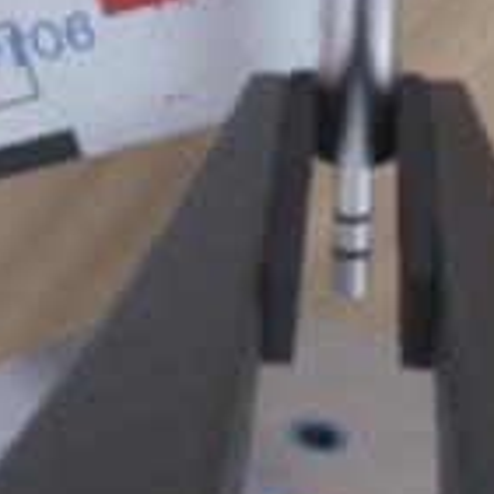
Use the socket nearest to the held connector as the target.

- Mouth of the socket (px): (317, 436)
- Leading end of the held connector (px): (349, 294)
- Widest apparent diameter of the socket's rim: 42 px
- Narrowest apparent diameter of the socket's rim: 23 px
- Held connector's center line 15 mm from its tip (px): (355, 142)
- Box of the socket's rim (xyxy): [297, 424, 338, 448]
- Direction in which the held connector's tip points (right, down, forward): [-0.04, 0.96, 0.27]
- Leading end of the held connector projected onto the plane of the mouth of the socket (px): (325, 430)

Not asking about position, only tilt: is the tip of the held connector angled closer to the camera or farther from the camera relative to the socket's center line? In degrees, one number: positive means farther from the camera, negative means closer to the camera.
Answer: 1
